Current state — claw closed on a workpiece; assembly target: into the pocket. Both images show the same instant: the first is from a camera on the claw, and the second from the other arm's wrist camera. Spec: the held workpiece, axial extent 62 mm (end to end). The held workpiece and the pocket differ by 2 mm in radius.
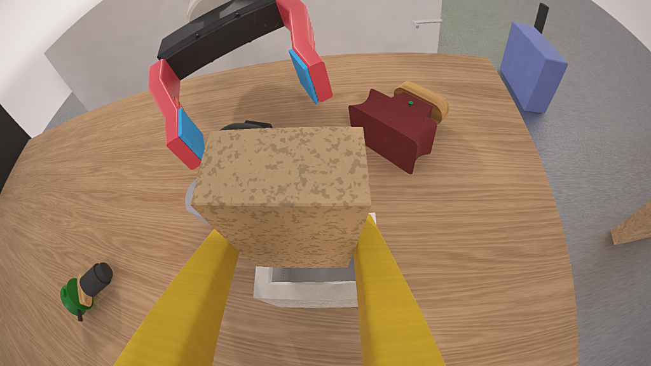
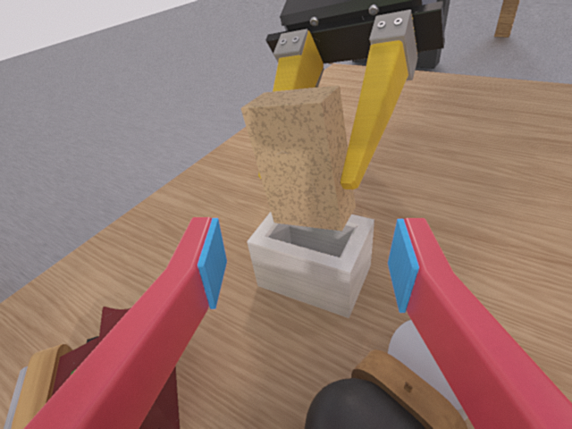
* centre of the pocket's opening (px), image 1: (315, 256)
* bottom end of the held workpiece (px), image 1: (302, 244)
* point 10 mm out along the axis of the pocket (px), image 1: (310, 249)
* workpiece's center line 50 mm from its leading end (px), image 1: (286, 189)
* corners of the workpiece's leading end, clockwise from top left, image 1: (260, 222), (345, 222), (347, 267), (256, 266)
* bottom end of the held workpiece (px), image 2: (314, 215)
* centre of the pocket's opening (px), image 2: (311, 230)
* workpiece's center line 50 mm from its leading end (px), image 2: (295, 124)
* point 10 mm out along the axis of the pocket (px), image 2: (310, 216)
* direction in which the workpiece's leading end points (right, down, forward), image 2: [0.22, 0.82, 0.53]
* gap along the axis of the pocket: 13 mm
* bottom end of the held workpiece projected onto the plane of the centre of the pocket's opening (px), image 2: (315, 233)
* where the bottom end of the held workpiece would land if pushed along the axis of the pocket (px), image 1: (308, 253)

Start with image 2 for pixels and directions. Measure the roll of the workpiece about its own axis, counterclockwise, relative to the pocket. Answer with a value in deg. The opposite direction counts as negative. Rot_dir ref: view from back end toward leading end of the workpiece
0

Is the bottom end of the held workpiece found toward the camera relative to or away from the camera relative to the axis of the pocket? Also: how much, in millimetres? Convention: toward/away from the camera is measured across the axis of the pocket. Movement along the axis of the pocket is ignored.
toward, 3 mm

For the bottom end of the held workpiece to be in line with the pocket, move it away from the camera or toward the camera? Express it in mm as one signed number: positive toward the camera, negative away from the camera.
-3

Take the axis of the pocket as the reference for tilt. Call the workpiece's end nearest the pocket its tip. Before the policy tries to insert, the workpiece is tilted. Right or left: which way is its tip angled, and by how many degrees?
Right, 7 degrees

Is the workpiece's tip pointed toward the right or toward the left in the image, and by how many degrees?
Toward the right, 7°

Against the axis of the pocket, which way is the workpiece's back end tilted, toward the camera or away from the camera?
away

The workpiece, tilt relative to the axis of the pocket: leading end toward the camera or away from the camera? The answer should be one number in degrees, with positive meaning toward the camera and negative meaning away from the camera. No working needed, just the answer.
7

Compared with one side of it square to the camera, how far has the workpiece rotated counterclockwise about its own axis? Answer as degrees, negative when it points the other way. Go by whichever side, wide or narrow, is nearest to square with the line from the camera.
-30

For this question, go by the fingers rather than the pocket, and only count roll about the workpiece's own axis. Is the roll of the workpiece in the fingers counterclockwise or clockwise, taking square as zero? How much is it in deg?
0°
